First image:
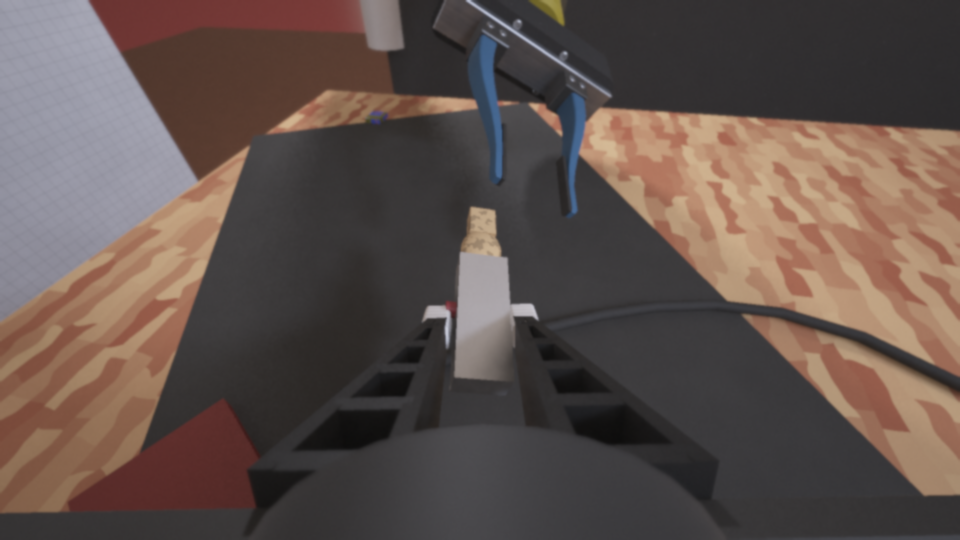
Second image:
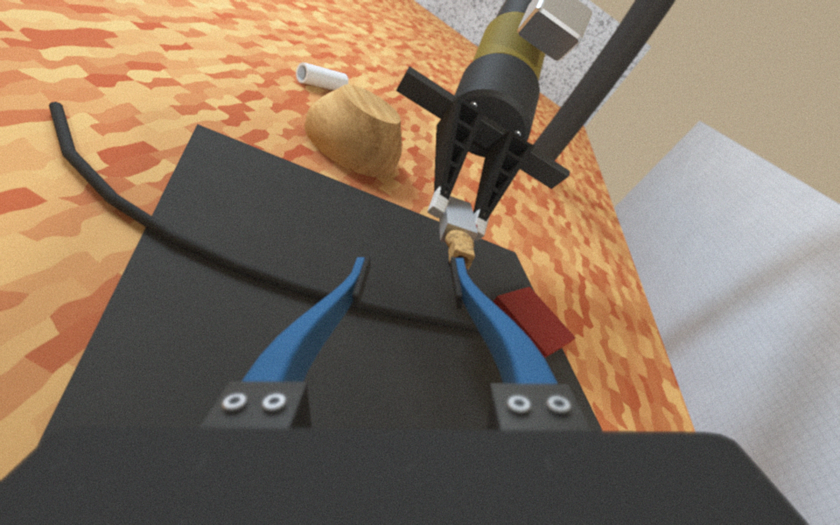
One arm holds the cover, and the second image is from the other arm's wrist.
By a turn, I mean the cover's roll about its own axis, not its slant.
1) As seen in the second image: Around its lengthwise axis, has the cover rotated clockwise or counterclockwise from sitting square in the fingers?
counterclockwise
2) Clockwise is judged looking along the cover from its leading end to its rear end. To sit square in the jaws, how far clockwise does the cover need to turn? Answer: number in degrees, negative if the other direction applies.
11
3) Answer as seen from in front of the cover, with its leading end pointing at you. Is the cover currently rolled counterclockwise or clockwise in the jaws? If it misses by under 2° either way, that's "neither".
counterclockwise
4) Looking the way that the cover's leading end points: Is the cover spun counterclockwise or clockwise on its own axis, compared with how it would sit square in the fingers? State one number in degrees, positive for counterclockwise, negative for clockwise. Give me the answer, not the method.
-11
